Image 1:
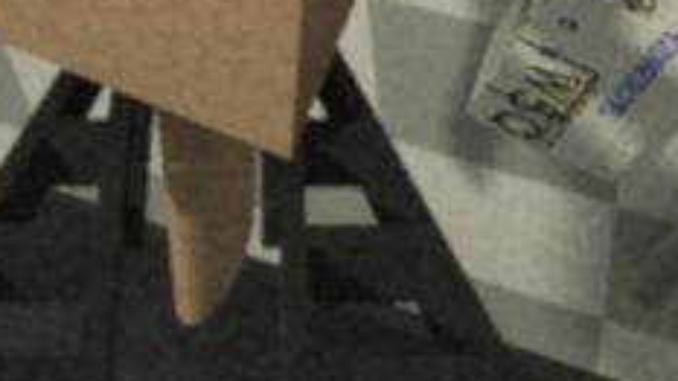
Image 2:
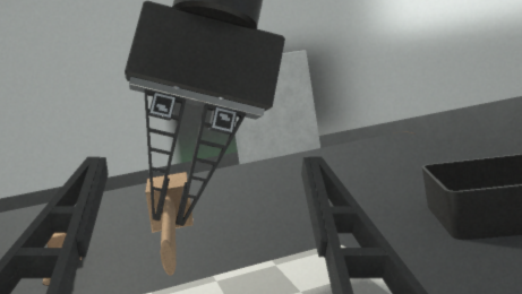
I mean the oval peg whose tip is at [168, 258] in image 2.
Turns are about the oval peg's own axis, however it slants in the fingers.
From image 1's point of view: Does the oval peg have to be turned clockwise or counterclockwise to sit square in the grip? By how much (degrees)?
counterclockwise, 23°

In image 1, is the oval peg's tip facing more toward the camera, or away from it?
away

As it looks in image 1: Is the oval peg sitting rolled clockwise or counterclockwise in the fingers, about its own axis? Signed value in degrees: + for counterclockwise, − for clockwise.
-23

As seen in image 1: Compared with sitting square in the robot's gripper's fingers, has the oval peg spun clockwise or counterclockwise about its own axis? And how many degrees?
clockwise, 23°

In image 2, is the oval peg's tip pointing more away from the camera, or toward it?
toward

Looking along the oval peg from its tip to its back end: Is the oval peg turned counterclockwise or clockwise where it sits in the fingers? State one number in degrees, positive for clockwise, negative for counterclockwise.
-23
